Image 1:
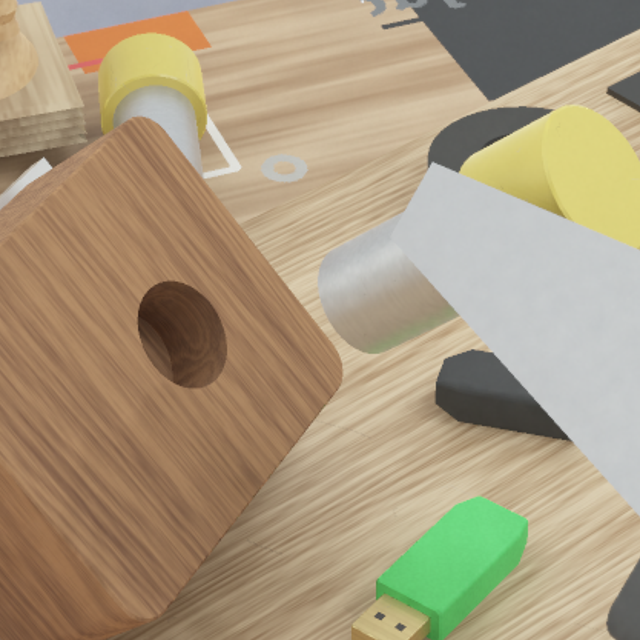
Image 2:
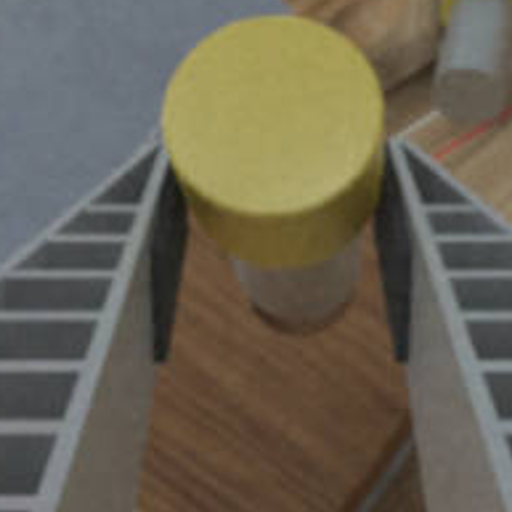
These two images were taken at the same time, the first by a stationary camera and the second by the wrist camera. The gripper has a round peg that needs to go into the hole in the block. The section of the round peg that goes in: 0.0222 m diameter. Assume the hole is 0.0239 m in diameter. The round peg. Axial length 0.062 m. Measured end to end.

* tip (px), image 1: [360, 299]
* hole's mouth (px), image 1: [182, 334]
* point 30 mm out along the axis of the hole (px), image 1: [274, 286]
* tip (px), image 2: [298, 258]
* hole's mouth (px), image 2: [300, 282]
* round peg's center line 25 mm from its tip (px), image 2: [290, 209]
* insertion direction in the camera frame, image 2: [0.09, 0.43, 0.90]
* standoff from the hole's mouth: 52 mm
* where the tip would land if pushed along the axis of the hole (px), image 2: [316, 327]
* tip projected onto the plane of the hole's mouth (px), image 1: [194, 382]
